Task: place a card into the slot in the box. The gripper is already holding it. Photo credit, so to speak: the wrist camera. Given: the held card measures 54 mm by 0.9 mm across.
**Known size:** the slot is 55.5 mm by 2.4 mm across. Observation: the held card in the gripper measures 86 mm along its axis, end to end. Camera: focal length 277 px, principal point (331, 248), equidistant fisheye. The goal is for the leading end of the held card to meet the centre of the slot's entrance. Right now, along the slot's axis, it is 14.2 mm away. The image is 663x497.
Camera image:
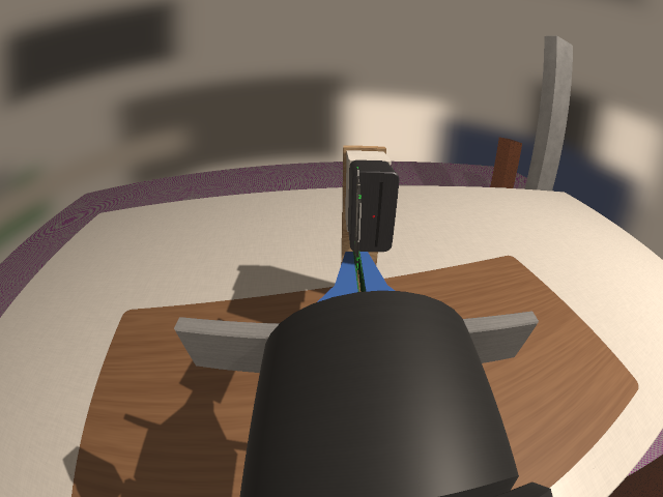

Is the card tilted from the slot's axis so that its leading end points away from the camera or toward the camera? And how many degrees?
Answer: Away, 7°
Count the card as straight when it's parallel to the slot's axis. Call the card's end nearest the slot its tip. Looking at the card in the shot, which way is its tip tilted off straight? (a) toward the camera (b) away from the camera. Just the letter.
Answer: b
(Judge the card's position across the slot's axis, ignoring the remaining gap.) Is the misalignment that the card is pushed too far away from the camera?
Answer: No
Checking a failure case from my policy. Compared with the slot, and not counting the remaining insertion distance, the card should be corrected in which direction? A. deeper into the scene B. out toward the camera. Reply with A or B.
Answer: A
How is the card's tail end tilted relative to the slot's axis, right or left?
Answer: Left
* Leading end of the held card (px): (356, 205)
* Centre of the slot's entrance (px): (378, 216)
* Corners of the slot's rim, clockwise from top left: (379, 182), (383, 182), (377, 247), (374, 247)
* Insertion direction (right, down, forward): [0.00, -0.52, 0.85]
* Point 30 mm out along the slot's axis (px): (385, 235)
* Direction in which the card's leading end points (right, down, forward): [0.08, -0.44, 0.90]
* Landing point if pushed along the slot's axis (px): (354, 198)
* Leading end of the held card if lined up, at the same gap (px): (381, 224)
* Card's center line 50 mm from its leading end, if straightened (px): (363, 241)
